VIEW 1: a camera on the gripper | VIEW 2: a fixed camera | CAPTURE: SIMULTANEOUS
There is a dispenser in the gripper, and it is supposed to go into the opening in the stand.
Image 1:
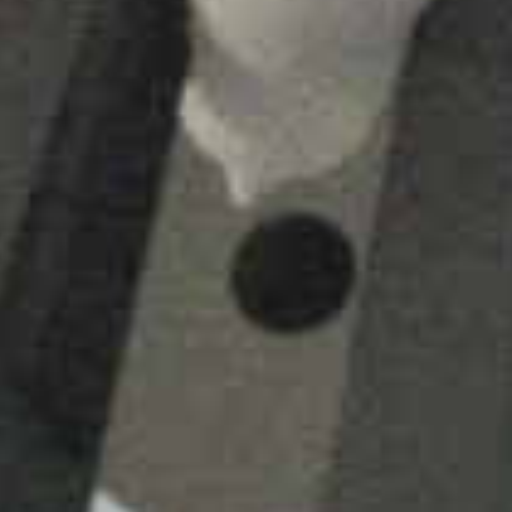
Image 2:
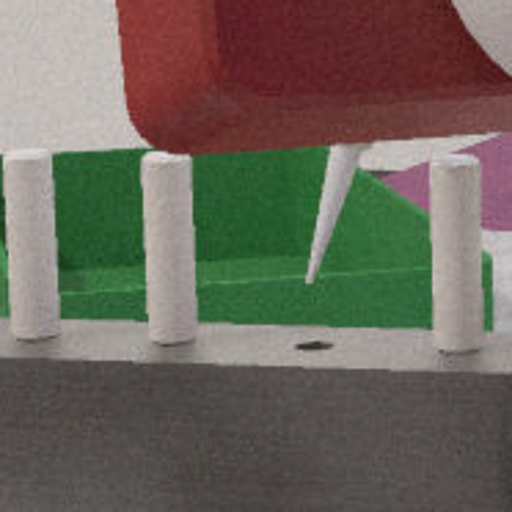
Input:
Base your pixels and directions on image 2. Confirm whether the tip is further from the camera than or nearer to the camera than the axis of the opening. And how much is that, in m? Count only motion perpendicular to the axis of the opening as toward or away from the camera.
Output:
further, 0.0020 m

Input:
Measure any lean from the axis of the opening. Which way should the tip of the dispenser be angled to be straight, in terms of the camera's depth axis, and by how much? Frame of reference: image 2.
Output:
Away from the camera, 4.9°

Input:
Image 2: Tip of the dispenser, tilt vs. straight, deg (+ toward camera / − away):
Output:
4.9°

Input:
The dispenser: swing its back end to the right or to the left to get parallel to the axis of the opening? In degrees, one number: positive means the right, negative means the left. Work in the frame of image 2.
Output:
-17.4

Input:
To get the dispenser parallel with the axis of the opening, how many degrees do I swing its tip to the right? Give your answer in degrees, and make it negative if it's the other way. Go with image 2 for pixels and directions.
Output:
17.4
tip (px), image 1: [244, 197]
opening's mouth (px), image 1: [293, 272]
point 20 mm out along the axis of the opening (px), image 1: [207, 205]
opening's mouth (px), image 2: [314, 346]
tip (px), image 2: [309, 283]
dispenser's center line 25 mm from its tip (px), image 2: [342, 165]
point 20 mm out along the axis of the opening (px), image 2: [311, 249]
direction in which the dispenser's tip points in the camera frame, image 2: [-0.27, 0.96, 0.04]
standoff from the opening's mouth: 0.0127 m
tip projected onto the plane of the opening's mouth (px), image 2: [311, 344]
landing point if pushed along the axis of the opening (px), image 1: [296, 240]
